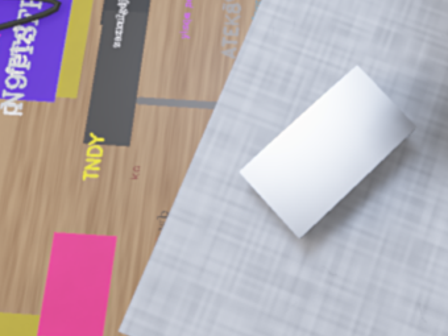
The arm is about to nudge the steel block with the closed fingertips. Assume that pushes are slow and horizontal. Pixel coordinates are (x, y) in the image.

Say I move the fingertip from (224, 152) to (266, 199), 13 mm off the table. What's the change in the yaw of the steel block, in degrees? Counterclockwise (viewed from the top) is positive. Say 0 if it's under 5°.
23
